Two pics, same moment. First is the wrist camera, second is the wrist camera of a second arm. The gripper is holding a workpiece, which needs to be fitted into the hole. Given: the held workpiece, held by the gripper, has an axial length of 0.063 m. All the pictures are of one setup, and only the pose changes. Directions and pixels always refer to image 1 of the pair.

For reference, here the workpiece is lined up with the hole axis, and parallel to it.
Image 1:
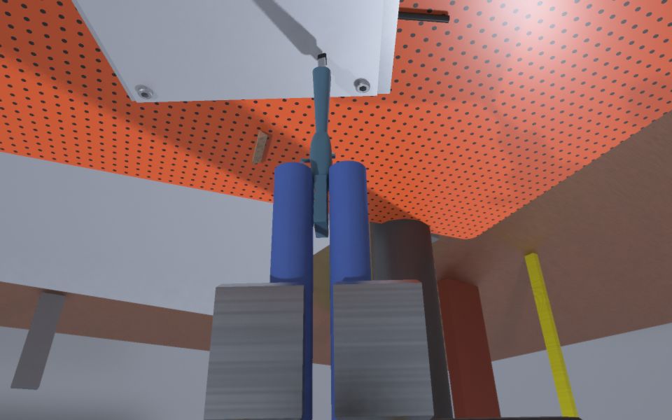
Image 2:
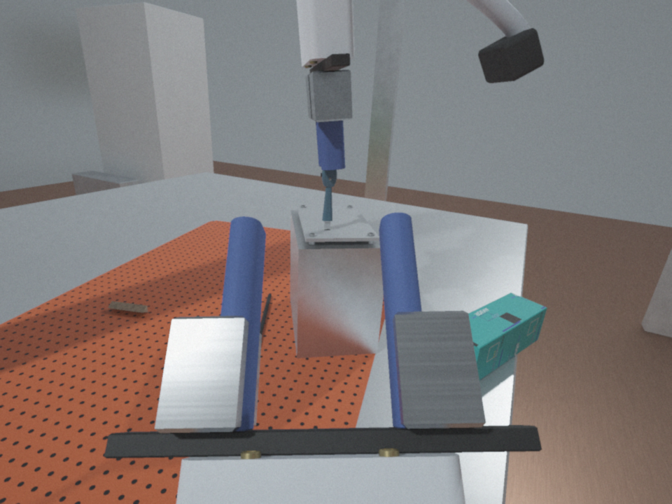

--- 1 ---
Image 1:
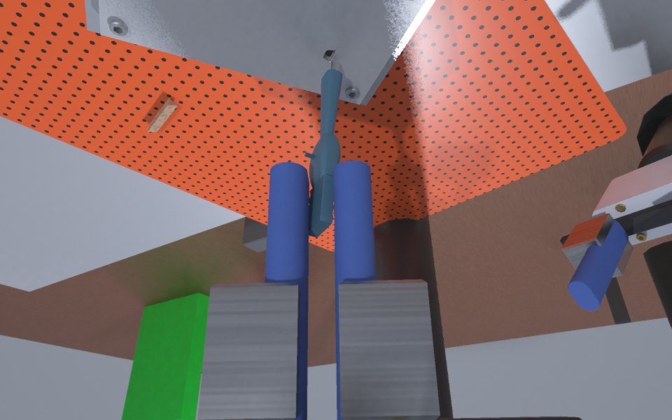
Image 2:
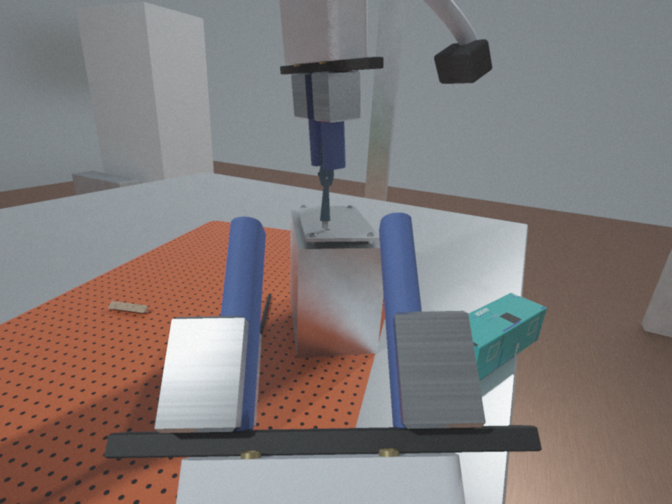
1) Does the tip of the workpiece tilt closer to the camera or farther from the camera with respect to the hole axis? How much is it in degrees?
Farther, 2°
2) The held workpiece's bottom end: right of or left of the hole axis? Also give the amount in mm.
Right, 1.4 mm
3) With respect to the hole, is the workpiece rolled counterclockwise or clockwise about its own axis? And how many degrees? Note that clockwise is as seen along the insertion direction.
Clockwise, 4°
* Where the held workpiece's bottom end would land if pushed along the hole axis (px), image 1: (332, 61)
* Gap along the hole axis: 1.9 mm

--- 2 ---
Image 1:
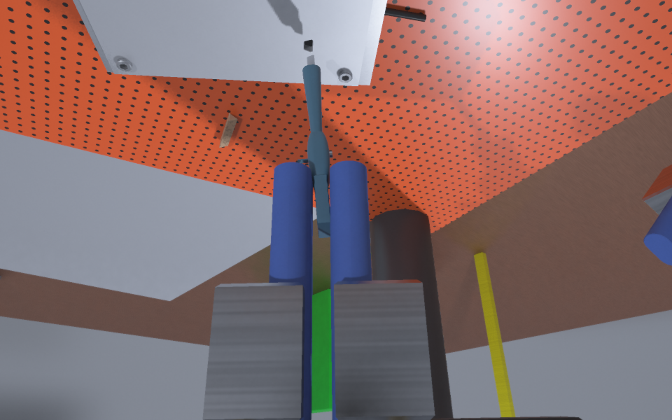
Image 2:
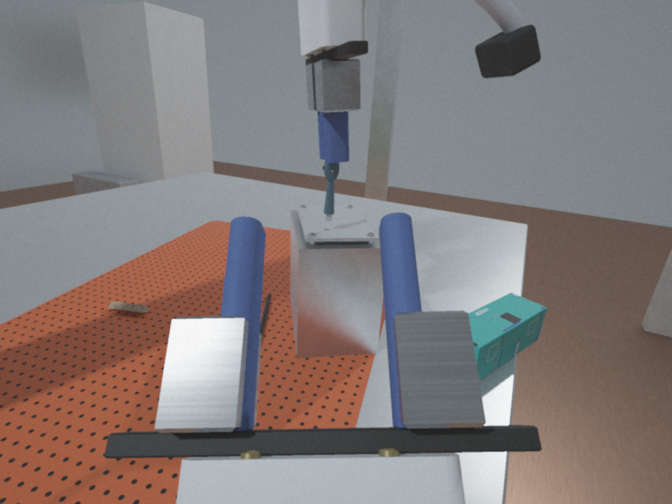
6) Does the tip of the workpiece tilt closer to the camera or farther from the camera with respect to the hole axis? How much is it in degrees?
0°
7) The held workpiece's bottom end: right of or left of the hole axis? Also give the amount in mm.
Right, 0.9 mm
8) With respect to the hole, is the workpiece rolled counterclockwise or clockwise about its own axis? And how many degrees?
Counterclockwise, 5°
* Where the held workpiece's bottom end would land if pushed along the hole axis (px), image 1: (311, 44)
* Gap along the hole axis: 7.6 mm

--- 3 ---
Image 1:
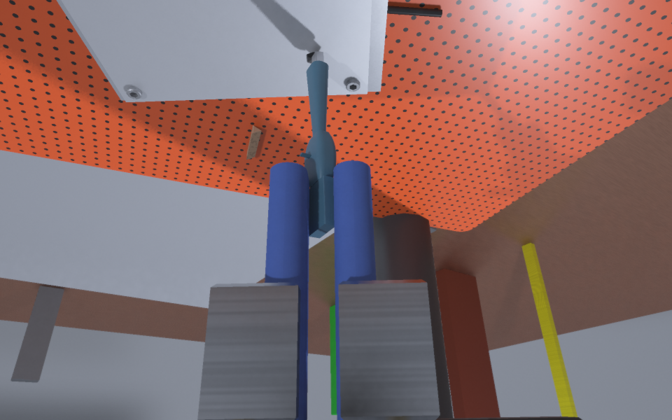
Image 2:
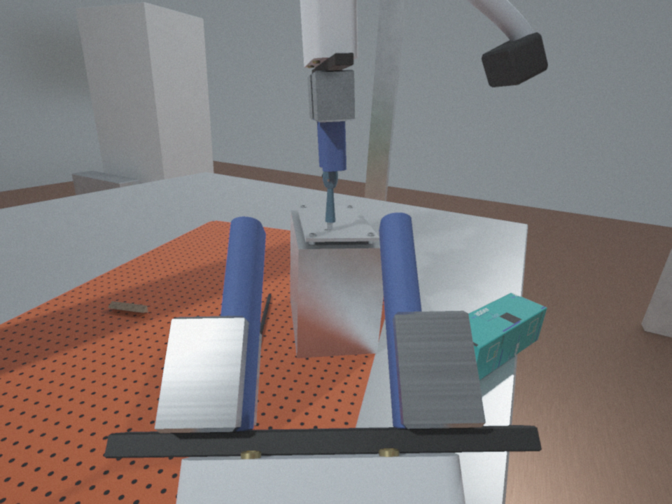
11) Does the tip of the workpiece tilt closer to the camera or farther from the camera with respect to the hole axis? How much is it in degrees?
Closer, 3°
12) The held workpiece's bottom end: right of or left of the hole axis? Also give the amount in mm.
Right, 1.9 mm
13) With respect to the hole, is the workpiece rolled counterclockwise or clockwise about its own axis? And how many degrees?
Clockwise, 30°
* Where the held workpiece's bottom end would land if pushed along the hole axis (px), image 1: (316, 52)
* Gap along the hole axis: 1.2 mm

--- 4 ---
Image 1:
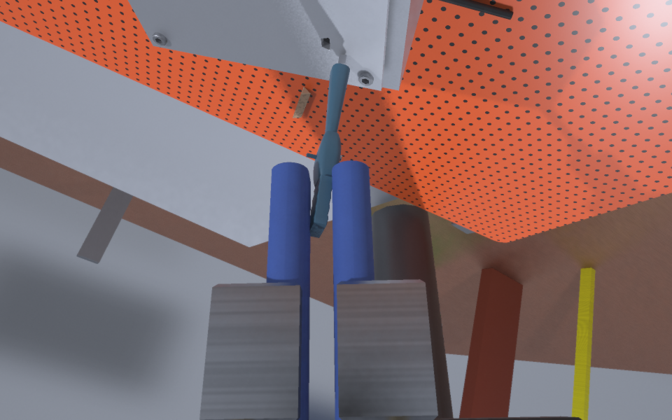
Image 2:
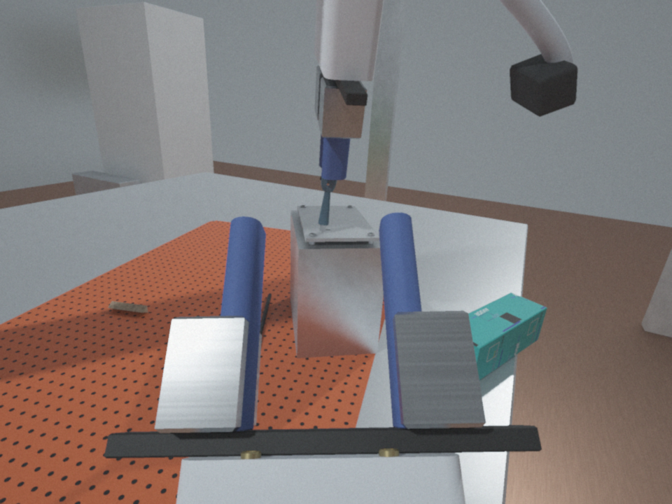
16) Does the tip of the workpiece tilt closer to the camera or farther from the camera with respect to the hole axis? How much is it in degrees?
Farther, 6°
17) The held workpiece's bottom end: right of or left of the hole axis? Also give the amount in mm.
Right, 6.8 mm
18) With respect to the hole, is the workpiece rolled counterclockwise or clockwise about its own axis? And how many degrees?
Clockwise, 16°
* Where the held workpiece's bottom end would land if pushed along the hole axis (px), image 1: (342, 56)
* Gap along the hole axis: 1.2 mm
